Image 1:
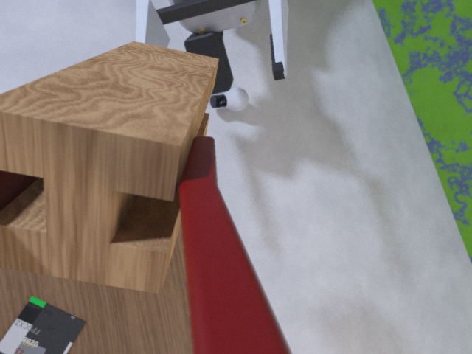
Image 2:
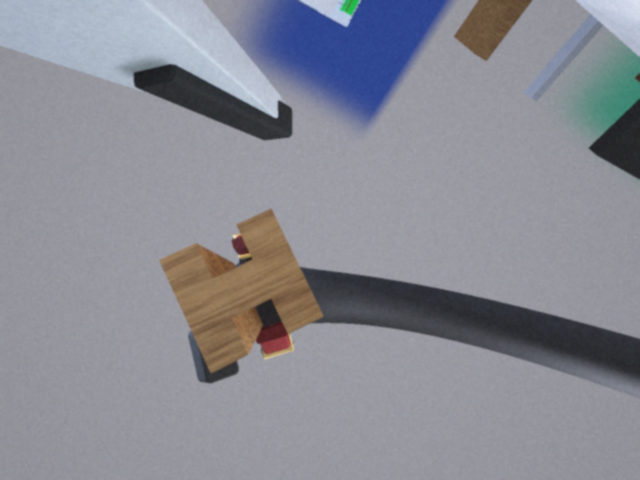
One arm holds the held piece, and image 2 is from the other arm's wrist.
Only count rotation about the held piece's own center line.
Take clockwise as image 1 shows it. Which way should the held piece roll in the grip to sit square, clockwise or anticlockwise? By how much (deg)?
Anticlockwise, 11.2°
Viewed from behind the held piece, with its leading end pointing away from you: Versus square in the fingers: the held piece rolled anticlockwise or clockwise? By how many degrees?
Clockwise, 11.2°
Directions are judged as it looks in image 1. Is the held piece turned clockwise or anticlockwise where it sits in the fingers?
Clockwise
